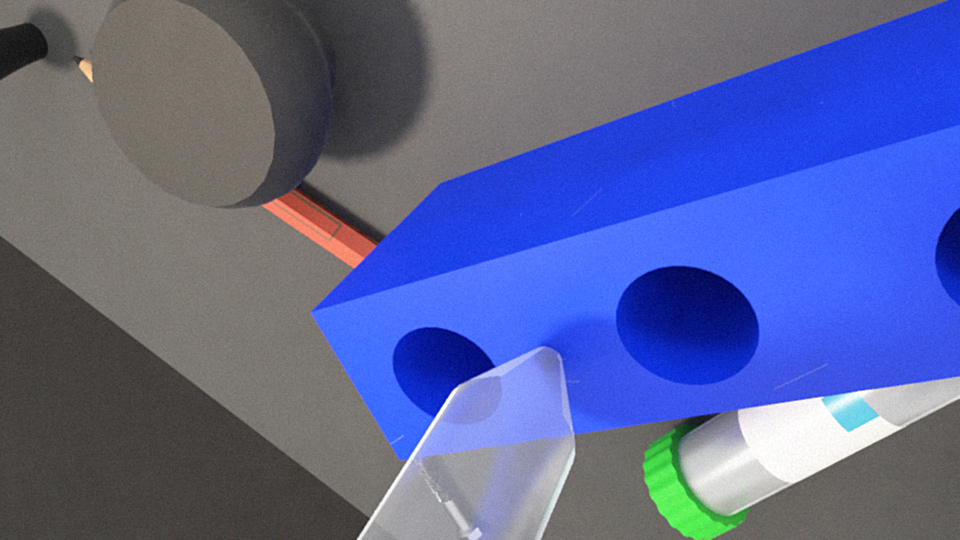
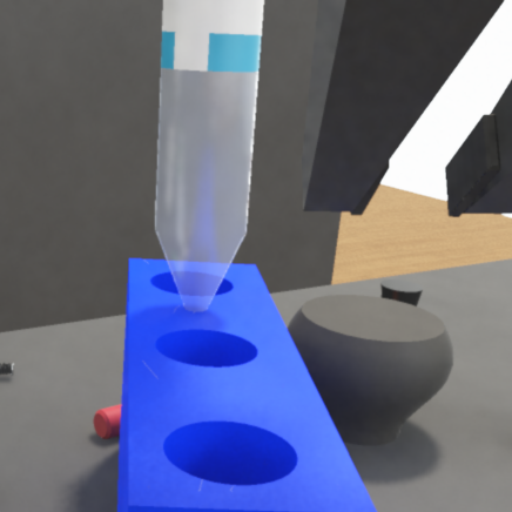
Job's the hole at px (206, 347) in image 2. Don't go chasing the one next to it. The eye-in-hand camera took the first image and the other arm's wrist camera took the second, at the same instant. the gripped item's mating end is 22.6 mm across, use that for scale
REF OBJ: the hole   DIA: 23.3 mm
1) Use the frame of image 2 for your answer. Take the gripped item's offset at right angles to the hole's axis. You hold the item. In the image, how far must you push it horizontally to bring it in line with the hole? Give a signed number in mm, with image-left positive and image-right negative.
-3 mm
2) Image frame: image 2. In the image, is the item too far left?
Yes
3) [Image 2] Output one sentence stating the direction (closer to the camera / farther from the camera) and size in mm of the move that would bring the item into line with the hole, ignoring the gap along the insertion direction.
Move it 26 mm closer to the camera.
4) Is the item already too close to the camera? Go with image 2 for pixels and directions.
No
